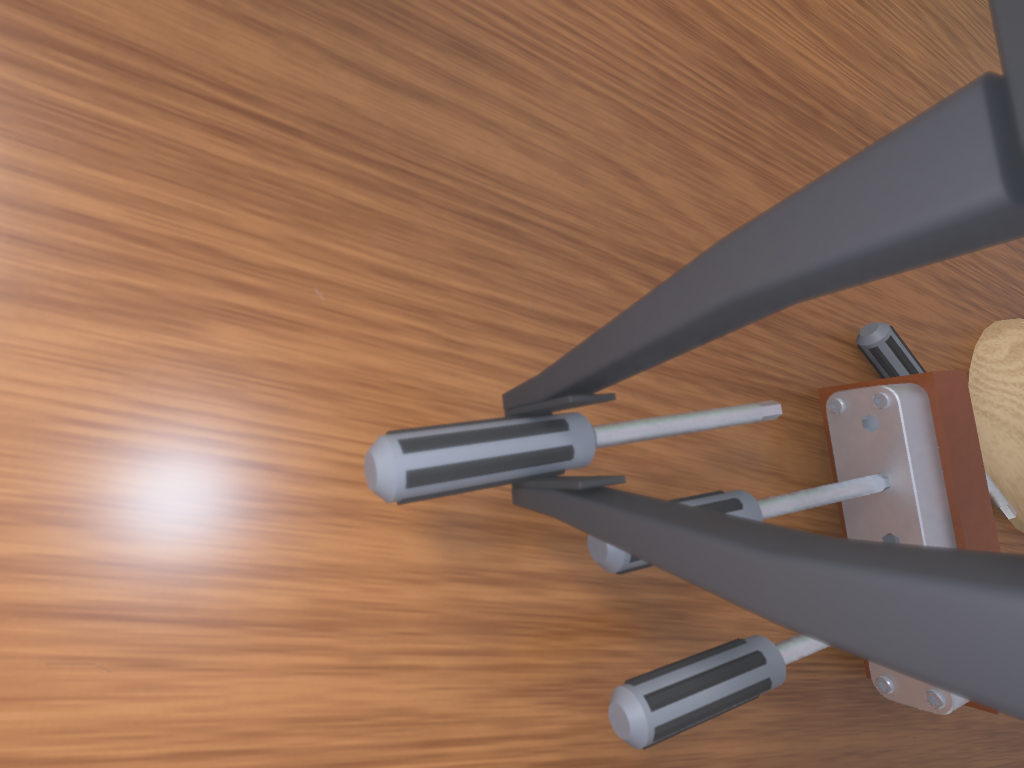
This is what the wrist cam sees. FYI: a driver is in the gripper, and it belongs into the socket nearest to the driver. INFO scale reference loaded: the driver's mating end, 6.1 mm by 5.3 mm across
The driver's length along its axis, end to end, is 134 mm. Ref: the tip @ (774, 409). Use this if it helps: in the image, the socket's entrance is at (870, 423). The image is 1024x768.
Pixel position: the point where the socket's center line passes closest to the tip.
(780, 436)

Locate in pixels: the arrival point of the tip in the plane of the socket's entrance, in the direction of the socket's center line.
(864, 400)

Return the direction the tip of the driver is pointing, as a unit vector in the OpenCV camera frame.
[0.85, -0.07, 0.52]

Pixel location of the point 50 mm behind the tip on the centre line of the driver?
(663, 426)

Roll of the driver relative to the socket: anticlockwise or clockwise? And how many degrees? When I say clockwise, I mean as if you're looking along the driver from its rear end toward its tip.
clockwise, 0.1°

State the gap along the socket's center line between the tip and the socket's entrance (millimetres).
49.9 mm

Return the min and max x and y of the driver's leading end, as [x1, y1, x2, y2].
[767, 400, 782, 418]

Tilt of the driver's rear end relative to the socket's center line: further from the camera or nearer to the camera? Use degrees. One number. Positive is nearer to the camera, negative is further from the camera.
1.4

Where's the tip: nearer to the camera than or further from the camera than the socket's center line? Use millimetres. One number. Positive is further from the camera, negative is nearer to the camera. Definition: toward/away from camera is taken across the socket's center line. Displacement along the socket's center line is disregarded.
0.4

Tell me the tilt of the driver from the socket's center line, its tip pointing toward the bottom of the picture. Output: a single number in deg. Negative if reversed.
-1.7

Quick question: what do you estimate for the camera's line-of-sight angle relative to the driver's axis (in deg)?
35.8°
